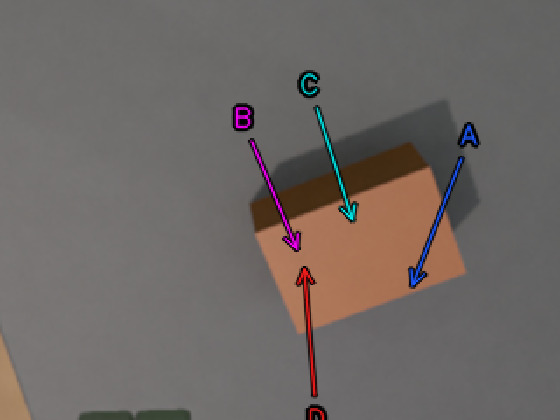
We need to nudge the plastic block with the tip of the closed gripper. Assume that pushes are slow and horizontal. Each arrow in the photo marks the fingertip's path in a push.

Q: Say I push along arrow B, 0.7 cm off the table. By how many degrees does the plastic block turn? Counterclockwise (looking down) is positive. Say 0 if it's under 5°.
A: 40
